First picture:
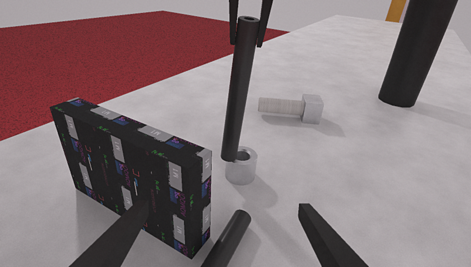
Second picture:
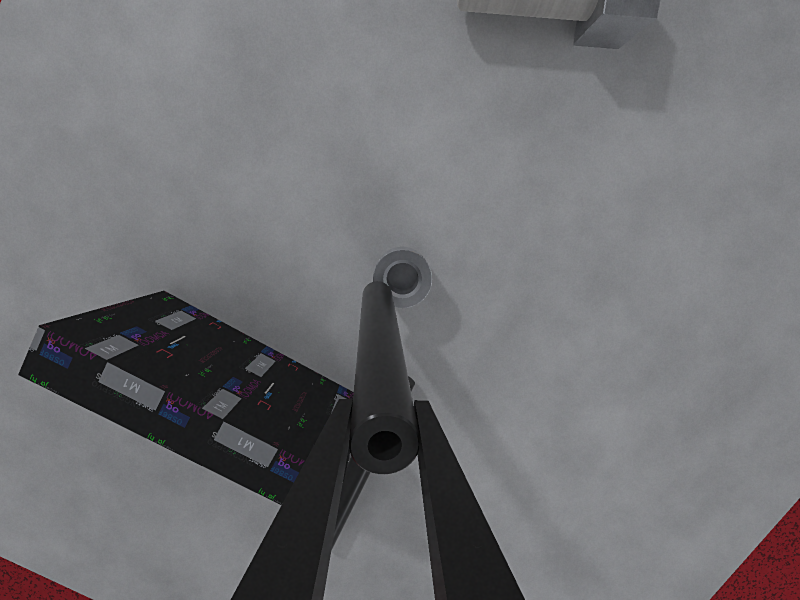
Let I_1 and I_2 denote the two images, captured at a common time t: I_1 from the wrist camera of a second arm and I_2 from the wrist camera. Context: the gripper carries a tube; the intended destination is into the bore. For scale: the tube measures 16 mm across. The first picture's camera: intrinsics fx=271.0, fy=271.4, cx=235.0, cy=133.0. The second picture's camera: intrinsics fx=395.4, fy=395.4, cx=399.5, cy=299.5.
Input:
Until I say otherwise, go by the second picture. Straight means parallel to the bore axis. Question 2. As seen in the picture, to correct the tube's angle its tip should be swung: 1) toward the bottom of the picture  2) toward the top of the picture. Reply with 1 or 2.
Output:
1

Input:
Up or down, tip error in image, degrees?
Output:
Up 5°

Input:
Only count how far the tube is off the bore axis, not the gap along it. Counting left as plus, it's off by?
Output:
14 mm

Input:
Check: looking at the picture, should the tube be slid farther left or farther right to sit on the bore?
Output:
Farther right

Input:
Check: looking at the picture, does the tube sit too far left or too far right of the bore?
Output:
Too far left

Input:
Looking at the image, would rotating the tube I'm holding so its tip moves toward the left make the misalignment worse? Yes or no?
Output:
Yes

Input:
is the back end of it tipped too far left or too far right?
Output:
right

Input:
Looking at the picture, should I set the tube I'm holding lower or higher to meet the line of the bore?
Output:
higher

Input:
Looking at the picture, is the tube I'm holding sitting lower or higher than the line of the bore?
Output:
lower
